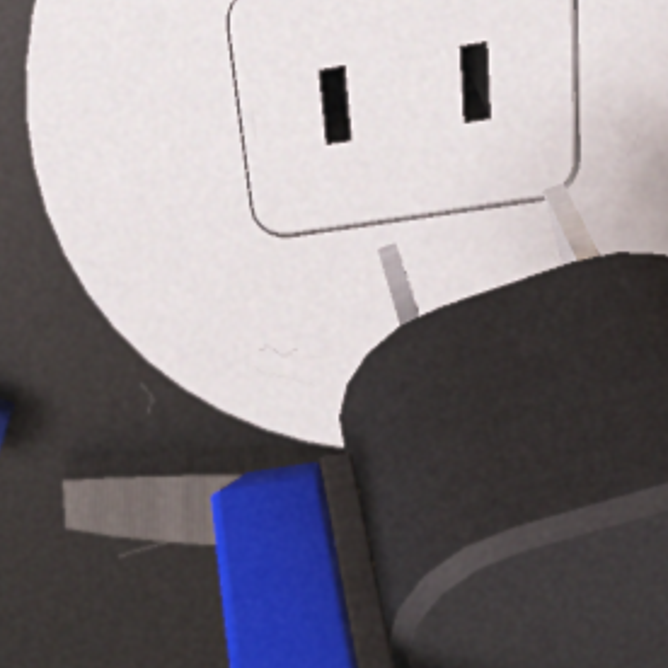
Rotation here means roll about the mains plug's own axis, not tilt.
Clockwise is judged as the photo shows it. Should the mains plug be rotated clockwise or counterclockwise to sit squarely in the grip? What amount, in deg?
12° clockwise
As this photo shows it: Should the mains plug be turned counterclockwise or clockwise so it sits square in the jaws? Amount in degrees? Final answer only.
12° clockwise
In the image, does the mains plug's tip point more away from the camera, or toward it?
Away
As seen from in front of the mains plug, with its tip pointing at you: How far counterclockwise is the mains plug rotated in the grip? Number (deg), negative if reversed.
-12
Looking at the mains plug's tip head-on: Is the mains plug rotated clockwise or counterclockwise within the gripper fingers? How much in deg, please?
12° clockwise
